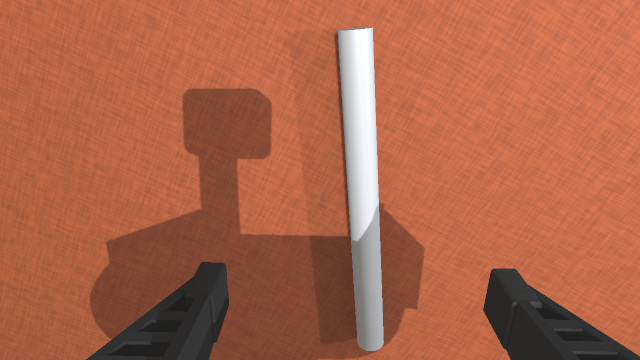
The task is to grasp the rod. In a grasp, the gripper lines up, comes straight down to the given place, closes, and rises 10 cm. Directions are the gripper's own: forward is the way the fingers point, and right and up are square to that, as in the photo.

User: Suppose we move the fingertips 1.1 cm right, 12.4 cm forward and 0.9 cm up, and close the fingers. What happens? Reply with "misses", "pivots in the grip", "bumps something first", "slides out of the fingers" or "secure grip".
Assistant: secure grip

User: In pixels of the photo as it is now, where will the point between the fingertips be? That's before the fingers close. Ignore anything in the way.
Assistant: (361, 128)
